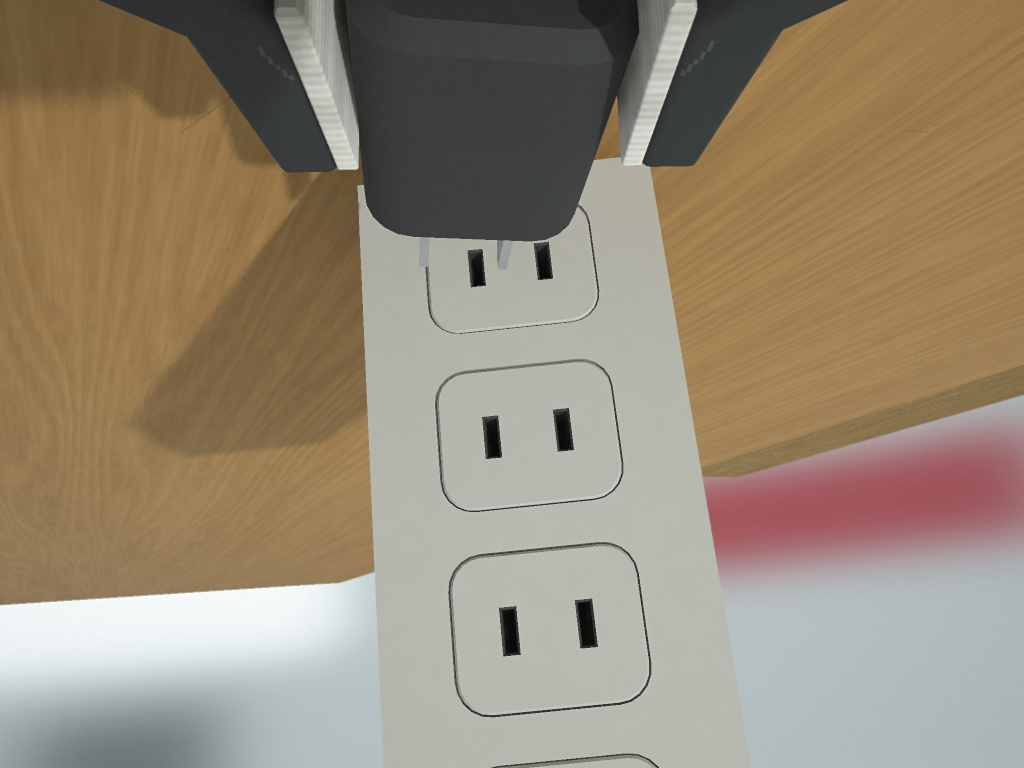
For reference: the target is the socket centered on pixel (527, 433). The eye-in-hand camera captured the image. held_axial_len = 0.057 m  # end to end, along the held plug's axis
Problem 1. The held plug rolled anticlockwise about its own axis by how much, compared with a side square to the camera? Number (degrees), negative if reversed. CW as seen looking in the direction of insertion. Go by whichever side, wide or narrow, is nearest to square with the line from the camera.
6
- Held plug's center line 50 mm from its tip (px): x=491, y=16

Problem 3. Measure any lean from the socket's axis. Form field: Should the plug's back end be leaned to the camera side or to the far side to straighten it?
The back end should be leaned 2° to the camera side.

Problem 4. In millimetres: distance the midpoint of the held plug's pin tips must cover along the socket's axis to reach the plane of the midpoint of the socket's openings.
Unclear when looking along the axis: roughly 13 to 28 mm. A side view would settle it.

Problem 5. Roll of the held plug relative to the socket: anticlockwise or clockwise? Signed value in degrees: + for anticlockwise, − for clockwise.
-4

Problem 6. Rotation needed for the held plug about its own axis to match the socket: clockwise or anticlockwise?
Anticlockwise
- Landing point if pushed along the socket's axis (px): x=473, y=297
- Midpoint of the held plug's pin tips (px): x=462, y=252

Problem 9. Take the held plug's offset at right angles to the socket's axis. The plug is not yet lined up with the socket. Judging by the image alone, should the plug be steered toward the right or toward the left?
Toward the right

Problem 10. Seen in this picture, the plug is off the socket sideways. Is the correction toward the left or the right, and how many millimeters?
Toward the right, 5.4 mm

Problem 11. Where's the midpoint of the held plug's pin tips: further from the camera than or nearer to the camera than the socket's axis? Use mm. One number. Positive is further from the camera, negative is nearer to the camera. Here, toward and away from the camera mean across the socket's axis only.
27.5

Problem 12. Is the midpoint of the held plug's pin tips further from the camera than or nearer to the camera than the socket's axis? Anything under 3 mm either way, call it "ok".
Further
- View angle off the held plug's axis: 29 degrees

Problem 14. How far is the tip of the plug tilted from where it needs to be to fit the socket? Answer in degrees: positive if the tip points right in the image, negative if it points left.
-10°

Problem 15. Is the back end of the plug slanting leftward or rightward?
It slants rightward.
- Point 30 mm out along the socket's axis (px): x=522, y=385
